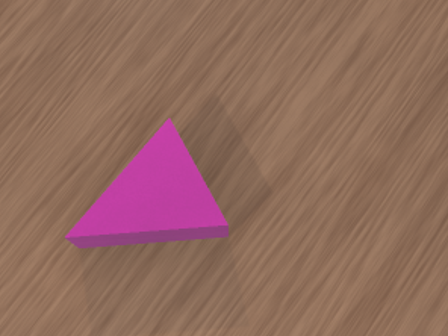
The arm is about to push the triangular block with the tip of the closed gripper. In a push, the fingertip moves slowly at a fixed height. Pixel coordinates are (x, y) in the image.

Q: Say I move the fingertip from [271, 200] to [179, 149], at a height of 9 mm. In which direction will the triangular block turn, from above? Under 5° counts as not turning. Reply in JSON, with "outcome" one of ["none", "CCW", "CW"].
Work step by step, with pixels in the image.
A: In the image, it goes mostly left.
The center of mass is at [157, 199].
The push's line passes above the center of mass.
Pushing left, above the center of mass, turns it counterclockwise.
Answer: {"outcome": "CCW"}
